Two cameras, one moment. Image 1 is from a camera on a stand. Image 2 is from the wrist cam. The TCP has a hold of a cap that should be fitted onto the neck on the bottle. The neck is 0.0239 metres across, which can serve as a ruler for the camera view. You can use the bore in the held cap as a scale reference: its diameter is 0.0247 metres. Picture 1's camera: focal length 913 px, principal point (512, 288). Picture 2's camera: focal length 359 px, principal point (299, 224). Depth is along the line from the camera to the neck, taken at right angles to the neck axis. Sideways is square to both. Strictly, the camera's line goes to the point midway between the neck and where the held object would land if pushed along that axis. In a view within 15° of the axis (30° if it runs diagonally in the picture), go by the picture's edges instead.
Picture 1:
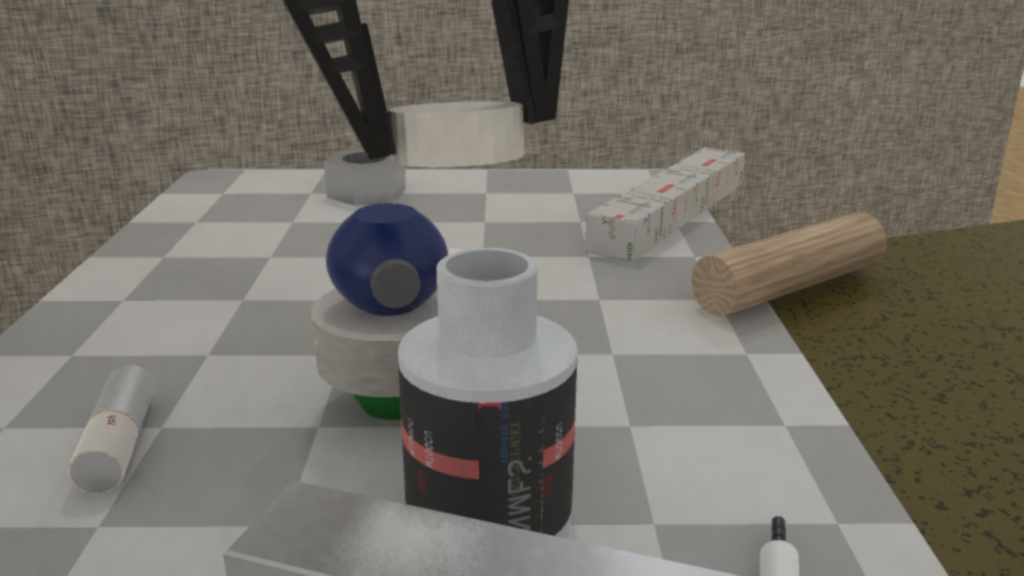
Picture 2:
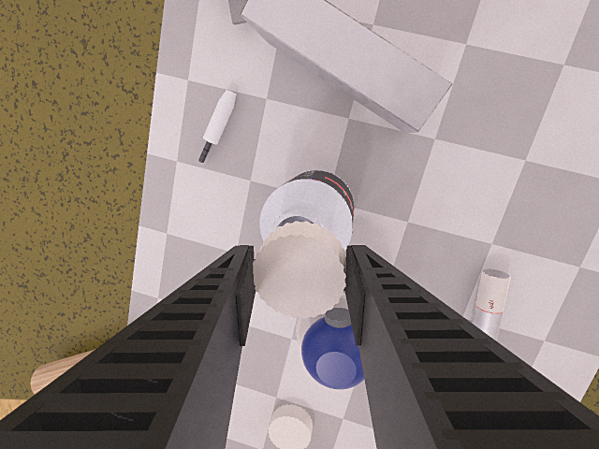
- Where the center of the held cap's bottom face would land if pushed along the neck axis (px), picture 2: (312, 240)
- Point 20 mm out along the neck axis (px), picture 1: (486, 183)
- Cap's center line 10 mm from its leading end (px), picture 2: (298, 276)

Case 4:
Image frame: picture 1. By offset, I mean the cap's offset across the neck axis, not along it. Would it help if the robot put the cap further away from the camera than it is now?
Yes

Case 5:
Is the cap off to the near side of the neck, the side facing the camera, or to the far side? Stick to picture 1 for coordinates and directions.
near

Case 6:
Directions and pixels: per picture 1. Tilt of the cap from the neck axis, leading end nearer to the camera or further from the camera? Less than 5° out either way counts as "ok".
Nearer

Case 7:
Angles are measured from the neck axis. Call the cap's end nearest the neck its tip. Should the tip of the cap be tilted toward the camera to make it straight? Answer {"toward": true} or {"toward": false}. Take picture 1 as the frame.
{"toward": false}
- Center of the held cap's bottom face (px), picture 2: (303, 261)
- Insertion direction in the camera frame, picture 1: [0.00, 0.92, 0.39]
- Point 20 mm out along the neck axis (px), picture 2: (288, 254)
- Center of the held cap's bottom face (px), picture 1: (458, 157)
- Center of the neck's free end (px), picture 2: (297, 239)
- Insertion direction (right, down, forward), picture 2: [0.16, -0.24, 0.96]
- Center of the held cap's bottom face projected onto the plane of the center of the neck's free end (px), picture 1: (460, 267)

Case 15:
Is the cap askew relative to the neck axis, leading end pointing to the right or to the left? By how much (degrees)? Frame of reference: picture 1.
Right, 2°
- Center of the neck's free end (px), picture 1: (487, 264)
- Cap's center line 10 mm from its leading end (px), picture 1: (455, 112)

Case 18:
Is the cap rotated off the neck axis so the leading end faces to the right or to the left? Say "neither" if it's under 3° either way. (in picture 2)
Left
